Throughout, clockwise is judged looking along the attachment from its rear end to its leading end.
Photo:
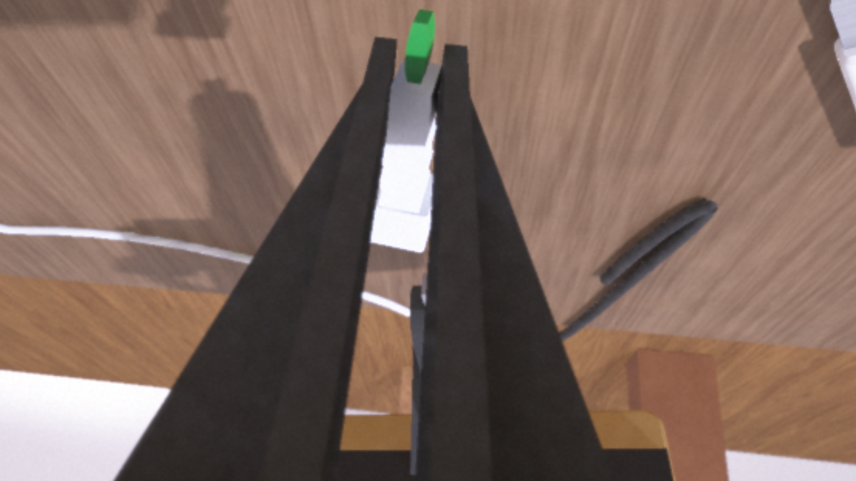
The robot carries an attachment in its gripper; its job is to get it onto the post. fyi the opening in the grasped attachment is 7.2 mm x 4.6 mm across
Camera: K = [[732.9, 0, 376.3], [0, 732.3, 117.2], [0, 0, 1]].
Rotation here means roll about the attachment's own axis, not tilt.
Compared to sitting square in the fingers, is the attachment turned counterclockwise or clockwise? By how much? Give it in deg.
clockwise, 8°
